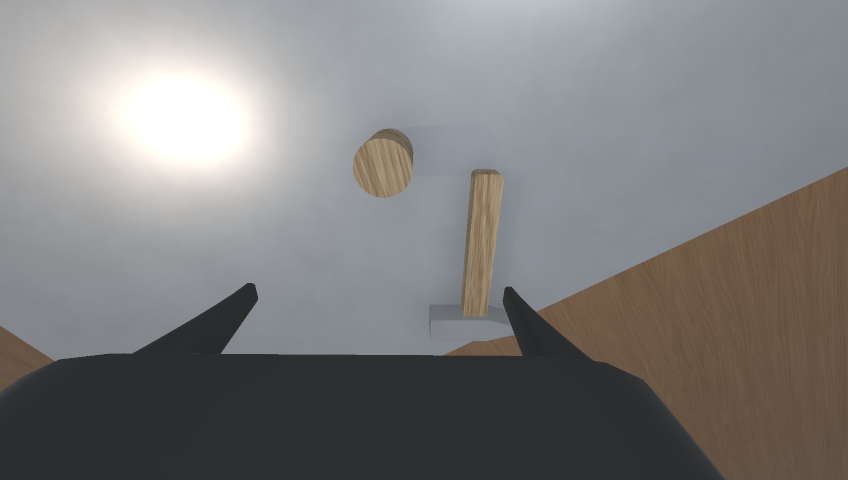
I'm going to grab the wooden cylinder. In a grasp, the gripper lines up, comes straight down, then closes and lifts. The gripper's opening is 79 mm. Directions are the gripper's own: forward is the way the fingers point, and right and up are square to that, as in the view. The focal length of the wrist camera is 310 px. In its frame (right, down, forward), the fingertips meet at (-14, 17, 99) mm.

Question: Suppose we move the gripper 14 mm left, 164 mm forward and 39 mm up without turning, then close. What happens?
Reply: The fingers miss it, and close on air.

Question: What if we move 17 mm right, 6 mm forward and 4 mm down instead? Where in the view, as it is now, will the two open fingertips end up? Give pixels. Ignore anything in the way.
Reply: (318, 291) and (547, 294)

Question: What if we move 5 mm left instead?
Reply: (240, 291) and (488, 294)
